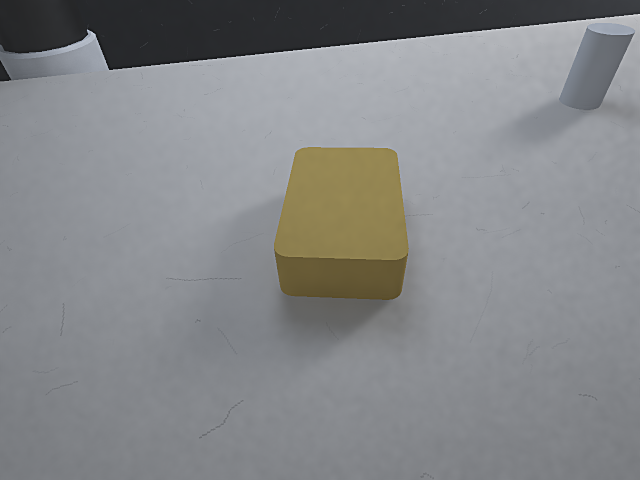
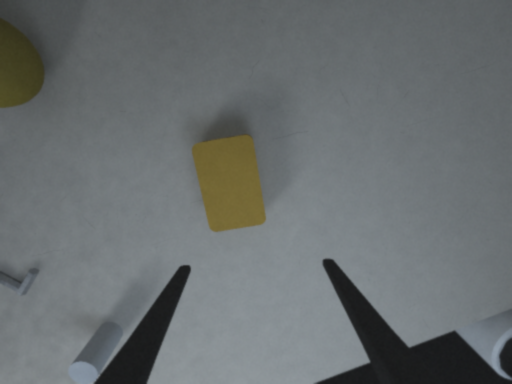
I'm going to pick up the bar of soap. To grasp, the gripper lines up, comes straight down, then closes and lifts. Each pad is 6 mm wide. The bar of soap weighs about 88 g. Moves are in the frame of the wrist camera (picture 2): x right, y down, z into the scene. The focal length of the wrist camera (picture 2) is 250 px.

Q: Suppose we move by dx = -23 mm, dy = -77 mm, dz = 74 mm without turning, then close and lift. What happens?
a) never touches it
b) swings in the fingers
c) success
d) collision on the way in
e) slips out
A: c

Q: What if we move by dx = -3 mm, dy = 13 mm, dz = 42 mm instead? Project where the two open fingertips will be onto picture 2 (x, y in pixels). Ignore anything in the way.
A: (200, 267) and (303, 263)

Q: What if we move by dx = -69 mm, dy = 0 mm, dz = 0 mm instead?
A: (78, 268) and (210, 262)
